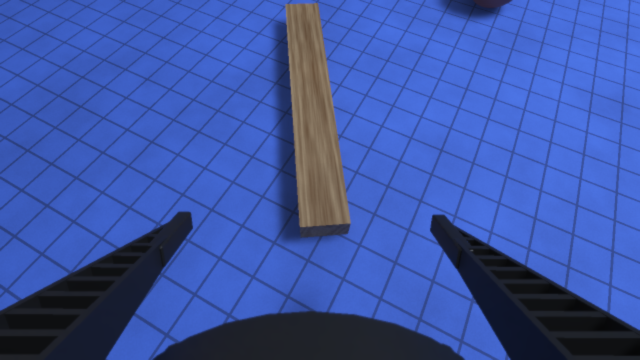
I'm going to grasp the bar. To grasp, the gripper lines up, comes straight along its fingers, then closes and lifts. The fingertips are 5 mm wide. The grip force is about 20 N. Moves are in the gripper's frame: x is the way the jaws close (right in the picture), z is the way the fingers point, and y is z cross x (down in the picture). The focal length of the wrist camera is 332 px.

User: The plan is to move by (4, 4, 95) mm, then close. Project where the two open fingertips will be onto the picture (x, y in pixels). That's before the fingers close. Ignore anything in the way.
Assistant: (248, 161) and (388, 163)

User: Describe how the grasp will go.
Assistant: It's held firmly, and lifts cleanly.

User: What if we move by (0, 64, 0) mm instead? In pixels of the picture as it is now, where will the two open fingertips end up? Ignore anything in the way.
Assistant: (207, 347) and (412, 348)

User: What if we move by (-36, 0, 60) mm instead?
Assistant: (165, 171) and (332, 173)

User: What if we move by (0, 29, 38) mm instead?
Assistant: (223, 236) and (399, 238)

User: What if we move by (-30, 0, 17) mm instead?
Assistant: (135, 202) and (349, 204)
